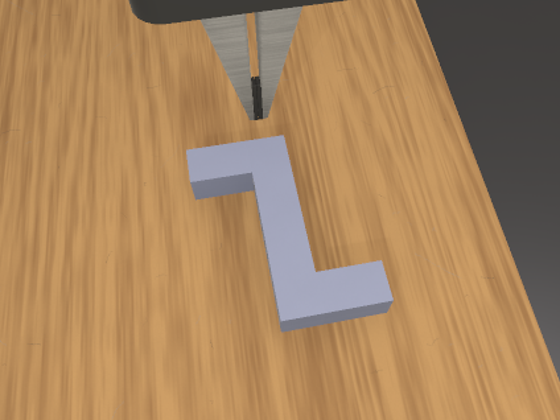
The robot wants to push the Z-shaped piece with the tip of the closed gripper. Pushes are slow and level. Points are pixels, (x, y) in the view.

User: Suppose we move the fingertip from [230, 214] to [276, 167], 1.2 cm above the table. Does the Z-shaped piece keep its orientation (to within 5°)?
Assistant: No
